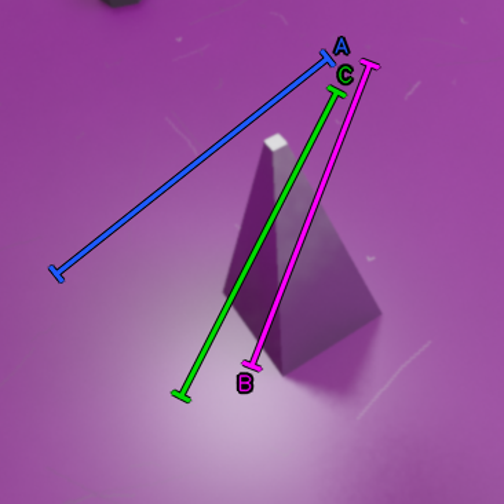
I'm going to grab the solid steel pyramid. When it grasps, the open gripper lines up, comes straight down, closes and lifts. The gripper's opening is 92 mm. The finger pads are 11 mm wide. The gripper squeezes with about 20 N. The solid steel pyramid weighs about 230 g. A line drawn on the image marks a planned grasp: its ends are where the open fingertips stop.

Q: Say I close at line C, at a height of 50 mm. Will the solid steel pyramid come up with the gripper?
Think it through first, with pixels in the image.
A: Open fingertips: (181, 396) and (336, 91)
Way in: clear.
The fingers overlap it by 17 mm from their tips.
Width at the pads: 15 mm
Once gripped, the pads press on it about 20° from head-on.
Weight: about 230 g
Center of mass: (295, 267), 0 mm horizontally from the middle of where it's gripped
The pads can hold that.
Answer: Yes.
